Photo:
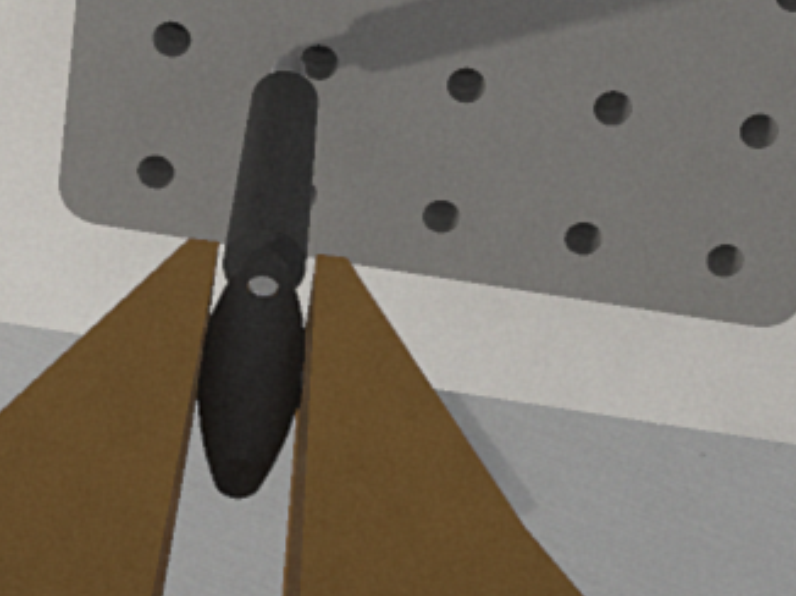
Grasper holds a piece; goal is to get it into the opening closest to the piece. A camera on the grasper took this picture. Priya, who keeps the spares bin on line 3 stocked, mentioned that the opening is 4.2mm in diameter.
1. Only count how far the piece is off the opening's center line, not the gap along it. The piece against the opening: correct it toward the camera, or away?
toward the camera
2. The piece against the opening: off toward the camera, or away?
away
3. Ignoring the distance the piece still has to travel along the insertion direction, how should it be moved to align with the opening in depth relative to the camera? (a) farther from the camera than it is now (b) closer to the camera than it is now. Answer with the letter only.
b
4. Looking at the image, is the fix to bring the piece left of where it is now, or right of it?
The fix is to bring it right.
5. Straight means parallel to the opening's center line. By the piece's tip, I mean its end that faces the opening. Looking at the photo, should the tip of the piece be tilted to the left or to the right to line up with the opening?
To the right.
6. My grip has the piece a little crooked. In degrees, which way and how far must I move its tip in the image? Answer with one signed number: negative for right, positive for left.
-3°
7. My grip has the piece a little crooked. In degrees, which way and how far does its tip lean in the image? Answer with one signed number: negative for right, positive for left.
3°
